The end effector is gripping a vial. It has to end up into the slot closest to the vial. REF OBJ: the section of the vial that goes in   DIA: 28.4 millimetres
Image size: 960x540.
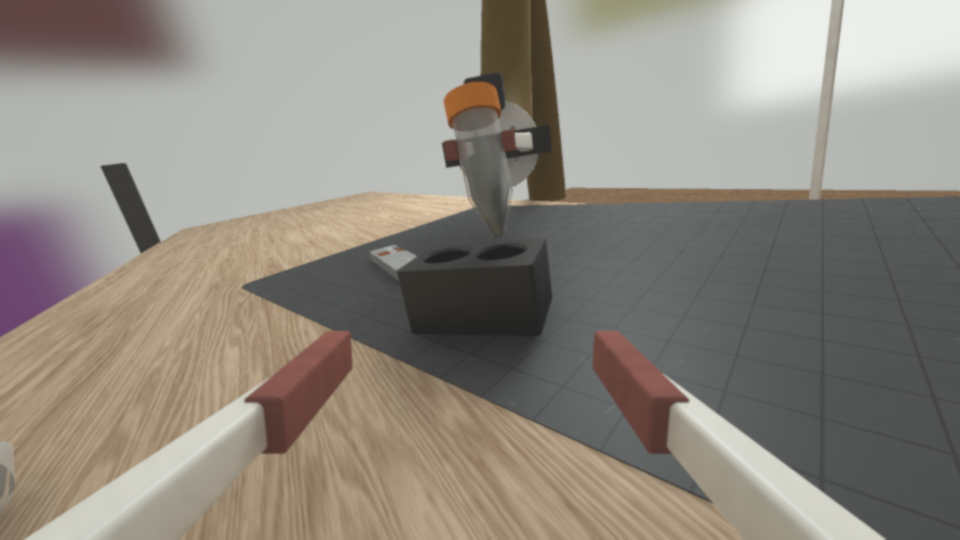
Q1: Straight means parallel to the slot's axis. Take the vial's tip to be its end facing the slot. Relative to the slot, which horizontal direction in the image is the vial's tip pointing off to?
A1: Right
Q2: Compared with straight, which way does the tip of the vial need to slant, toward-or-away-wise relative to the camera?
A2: Away from the camera
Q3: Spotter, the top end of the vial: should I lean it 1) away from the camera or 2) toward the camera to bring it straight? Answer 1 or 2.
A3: 2
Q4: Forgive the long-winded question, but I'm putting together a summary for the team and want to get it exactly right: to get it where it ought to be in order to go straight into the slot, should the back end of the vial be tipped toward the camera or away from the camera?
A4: Toward
